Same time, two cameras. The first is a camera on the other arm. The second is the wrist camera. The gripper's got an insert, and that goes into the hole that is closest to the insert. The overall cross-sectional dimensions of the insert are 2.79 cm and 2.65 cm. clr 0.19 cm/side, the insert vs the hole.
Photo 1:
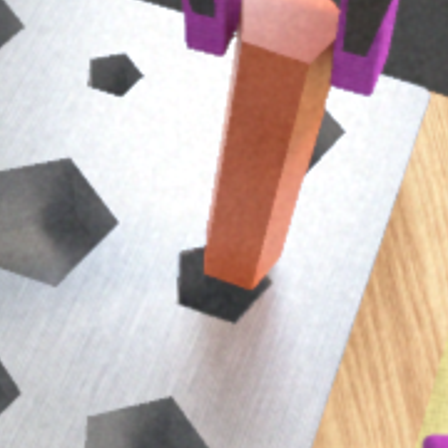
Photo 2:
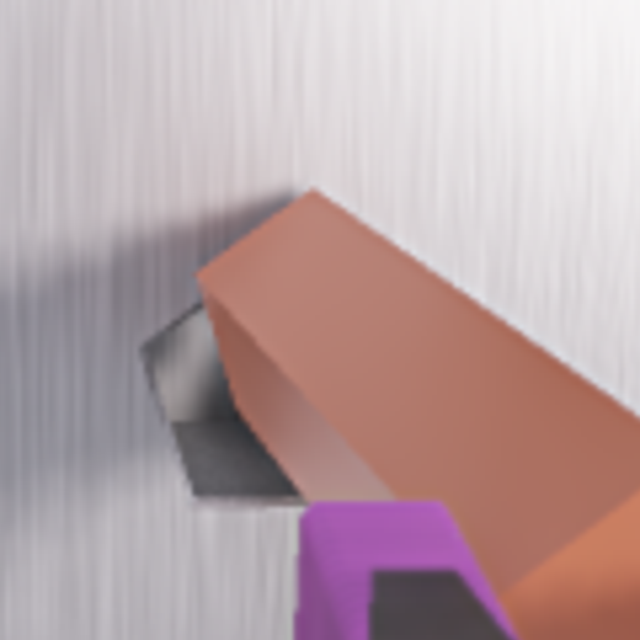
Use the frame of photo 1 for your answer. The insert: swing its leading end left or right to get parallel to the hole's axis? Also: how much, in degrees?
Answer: 2 degrees right

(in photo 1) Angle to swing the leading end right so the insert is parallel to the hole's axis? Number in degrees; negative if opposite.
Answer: +2

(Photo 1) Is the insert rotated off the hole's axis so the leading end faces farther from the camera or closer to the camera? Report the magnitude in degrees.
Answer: 1 degree farther

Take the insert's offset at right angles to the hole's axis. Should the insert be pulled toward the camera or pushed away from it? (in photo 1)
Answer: pulled

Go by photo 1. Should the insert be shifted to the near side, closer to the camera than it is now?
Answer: Yes

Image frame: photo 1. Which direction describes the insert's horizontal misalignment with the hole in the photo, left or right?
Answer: Right

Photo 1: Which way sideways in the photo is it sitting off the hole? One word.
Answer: right
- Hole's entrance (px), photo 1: [220, 279]
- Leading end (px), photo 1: [239, 254]
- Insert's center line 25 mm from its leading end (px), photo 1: [247, 214]
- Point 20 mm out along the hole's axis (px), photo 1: [224, 248]
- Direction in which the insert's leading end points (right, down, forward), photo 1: [-0.08, 0.41, 0.91]
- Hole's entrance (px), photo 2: [279, 390]
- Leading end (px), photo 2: [310, 309]
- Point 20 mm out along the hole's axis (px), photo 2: [311, 433]
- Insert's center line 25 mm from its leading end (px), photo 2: [363, 358]
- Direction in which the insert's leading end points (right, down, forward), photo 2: [-0.10, -0.24, 0.97]
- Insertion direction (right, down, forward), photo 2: [-0.06, -0.23, 0.97]
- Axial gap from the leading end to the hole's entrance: 2.7 mm
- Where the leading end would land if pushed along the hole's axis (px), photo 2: [305, 304]
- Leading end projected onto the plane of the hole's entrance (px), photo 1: [238, 258]
